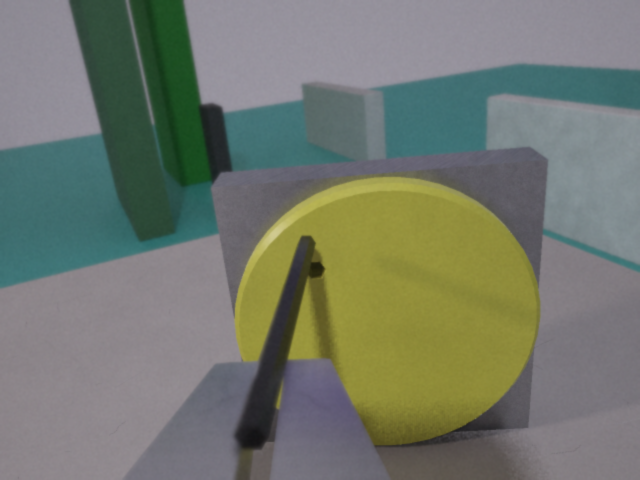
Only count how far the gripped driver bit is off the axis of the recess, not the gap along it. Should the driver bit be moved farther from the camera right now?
Yes
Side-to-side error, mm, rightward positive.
-2.8 mm
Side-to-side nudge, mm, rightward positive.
2.8 mm
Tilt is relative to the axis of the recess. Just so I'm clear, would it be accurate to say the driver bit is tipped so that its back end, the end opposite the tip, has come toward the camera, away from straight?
Yes
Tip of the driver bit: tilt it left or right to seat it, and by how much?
Left by 3°
